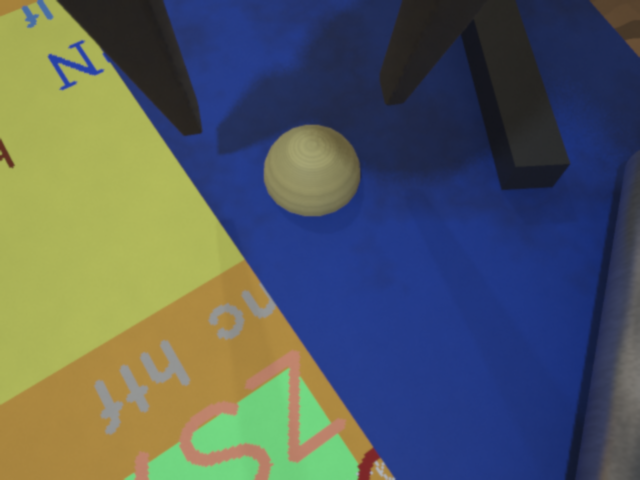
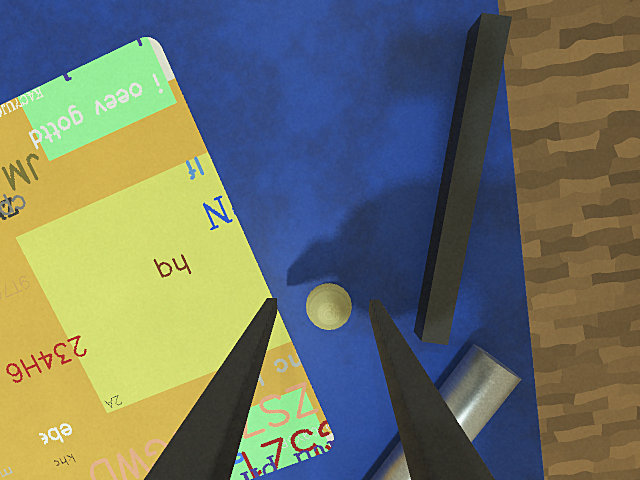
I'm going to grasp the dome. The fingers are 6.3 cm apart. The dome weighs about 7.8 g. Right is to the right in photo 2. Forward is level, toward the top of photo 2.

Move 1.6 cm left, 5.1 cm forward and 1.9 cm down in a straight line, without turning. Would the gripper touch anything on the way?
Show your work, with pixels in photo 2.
Path of the gripper's tip: (323, 305) to (301, 229)
Height above the table: 2.8 cm to 0.9 cm
Nothing is in the way.
Answer: No.
